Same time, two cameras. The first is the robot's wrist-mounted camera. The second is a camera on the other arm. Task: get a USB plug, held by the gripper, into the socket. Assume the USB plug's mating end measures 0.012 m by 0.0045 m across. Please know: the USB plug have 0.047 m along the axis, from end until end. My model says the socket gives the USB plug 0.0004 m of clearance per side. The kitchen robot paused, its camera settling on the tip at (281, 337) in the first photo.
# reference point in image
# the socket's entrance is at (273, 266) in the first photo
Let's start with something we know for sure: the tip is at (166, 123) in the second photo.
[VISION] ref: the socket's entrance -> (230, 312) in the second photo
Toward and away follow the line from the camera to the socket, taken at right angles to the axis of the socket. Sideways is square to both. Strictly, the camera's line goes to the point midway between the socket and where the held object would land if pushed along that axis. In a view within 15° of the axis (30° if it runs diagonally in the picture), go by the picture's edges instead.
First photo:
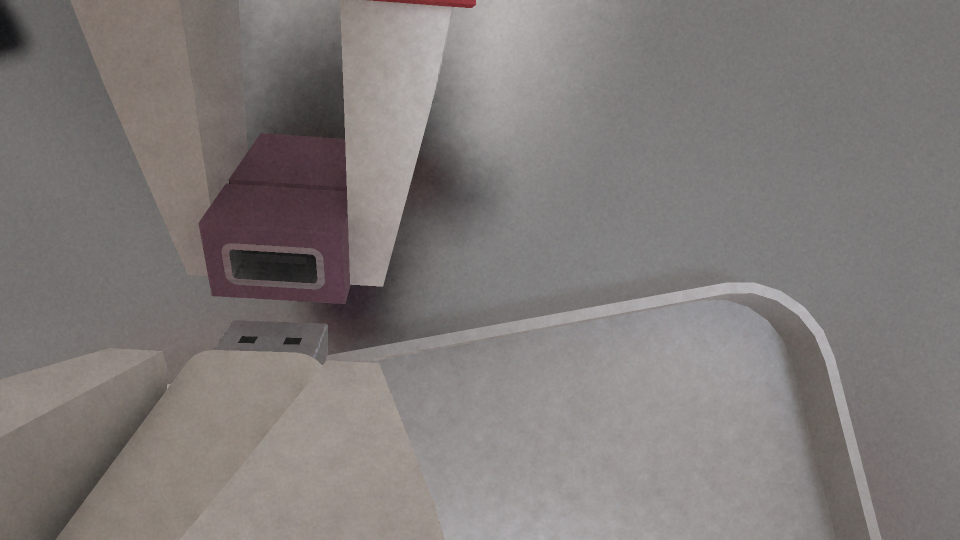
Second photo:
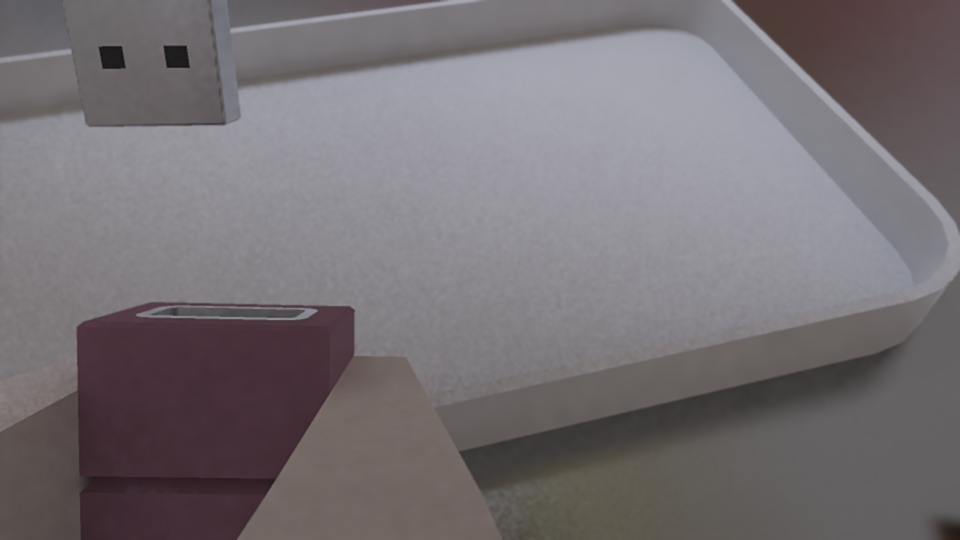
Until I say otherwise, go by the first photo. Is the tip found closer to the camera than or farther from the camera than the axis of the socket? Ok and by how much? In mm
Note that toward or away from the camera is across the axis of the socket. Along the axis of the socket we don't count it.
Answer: closer, 2.8 mm

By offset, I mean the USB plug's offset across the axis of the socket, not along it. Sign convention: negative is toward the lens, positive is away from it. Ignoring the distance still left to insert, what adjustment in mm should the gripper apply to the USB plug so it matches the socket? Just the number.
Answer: 2.8

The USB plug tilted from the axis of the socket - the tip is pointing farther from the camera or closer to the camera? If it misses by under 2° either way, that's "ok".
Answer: farther

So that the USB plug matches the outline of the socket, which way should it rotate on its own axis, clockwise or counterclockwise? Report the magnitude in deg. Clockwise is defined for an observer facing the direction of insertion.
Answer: 0°

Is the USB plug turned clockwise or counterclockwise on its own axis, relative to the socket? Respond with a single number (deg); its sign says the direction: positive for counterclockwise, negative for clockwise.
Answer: 0

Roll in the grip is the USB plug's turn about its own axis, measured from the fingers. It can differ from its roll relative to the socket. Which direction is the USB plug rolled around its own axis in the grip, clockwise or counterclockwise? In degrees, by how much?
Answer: 0°
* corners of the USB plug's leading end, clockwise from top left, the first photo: (232, 319), (328, 322), (328, 354), (234, 351)
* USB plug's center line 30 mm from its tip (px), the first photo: (207, 483)
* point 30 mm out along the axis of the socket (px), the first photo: (206, 412)
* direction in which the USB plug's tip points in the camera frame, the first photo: [-0.06, -0.34, 0.94]
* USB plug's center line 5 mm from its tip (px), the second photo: (157, 64)
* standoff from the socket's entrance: 17.0 mm
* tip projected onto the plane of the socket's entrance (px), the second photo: (168, 312)
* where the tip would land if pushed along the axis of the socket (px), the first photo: (309, 264)

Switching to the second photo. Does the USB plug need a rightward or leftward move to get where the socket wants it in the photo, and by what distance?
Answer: Rightward, 5.3 mm

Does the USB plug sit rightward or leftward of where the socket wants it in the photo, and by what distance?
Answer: Leftward, 5.3 mm
